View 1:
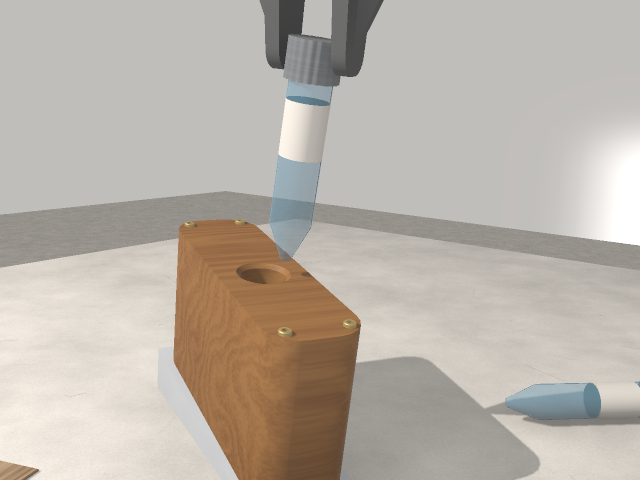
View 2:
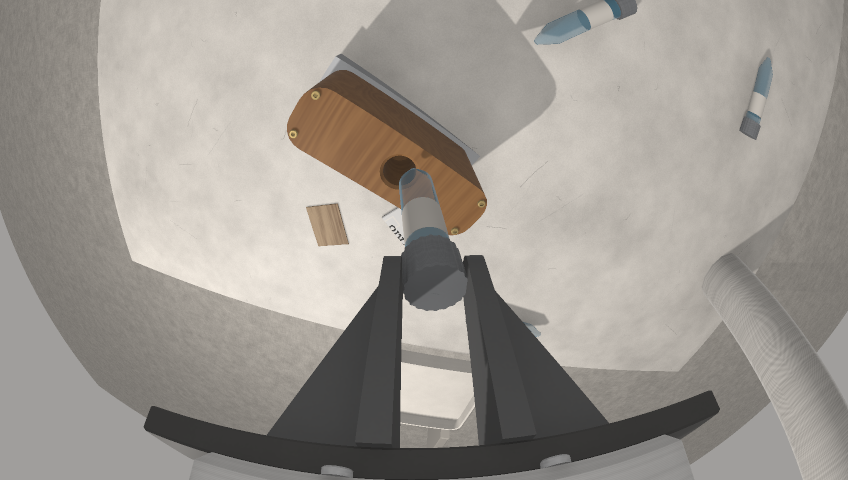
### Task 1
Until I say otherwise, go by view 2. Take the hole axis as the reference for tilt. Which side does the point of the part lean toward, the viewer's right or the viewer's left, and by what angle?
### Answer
The viewer's left, 3°
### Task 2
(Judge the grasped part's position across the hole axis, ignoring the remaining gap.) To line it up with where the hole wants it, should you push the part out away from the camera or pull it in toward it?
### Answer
Push out
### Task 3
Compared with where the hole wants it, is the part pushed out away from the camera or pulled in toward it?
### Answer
Pulled in
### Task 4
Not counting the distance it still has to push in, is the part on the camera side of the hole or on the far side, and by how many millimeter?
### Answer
On the camera side, 2.9 mm.
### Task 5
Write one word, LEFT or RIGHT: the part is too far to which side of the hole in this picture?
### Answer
RIGHT
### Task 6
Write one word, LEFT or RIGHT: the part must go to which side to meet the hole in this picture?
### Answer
LEFT
